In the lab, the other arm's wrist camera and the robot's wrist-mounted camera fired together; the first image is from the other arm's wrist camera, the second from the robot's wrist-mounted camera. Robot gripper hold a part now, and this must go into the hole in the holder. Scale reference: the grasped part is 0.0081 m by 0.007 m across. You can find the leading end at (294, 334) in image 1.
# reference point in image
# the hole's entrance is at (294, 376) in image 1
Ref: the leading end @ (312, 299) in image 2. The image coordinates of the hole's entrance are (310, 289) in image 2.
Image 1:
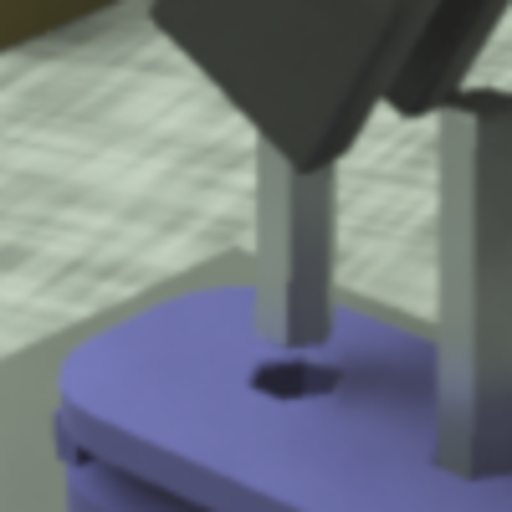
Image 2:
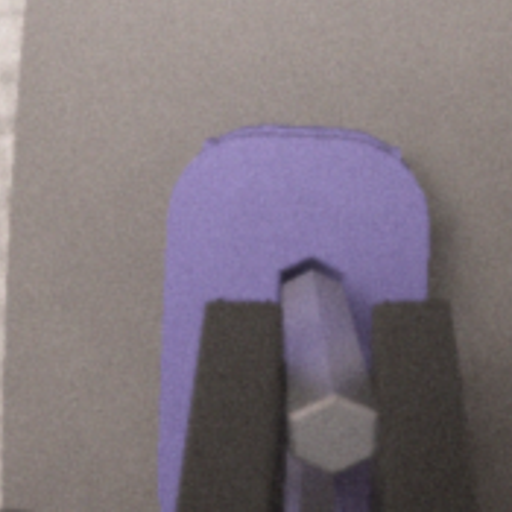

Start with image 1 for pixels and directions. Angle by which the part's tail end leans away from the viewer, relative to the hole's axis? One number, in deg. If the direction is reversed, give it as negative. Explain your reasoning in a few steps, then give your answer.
If it were straight, the part would be seen about 63° from end-on
It's seen about 65° from end-on
Its tail end leans 65 - 63 = 2° away from the viewer, so its leading end points toward the viewer
So: 2

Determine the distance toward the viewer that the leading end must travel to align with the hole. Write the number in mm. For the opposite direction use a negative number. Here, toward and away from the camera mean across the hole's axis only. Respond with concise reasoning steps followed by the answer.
Image 1: leading end at (294, 334), hole at (294, 376)
Image 2: leading end at (312, 299), hole at (310, 289)
Let g be the gap along the axis, d the offset away from image 1's camera, and s the offset to the right in image 1
s ≈ 0.1 mm
In image 1 it looks 4.1 mm out along the axis: 0.88 g + 0.47 d = 4.1
In image 2 it looks 1.2 mm out along the axis: 0.27 g - 0.67 d + 0.69 s = 1.2
Solving: g = 4.6 mm, d = 0.2 mm
So: 0.2
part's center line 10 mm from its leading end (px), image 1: (296, 237)
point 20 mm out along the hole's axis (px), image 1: (289, 186)
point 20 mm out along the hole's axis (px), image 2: (307, 336)
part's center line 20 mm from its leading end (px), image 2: (319, 349)
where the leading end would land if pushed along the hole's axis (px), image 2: (312, 289)
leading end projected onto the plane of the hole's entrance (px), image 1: (295, 376)
